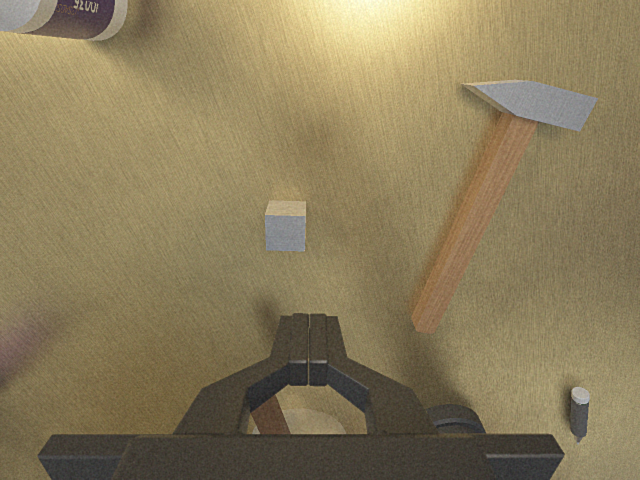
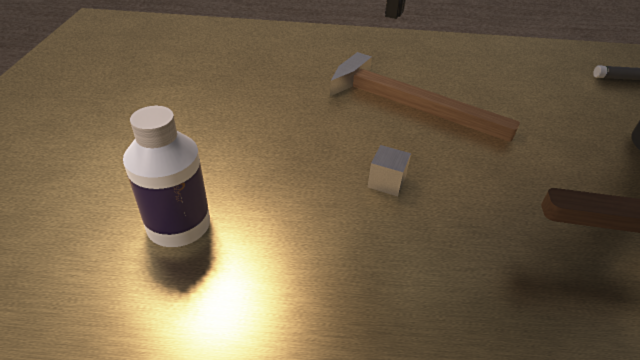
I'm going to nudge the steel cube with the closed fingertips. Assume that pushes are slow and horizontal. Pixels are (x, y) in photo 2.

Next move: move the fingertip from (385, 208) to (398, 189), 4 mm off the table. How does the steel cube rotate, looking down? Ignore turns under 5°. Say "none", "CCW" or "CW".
CCW
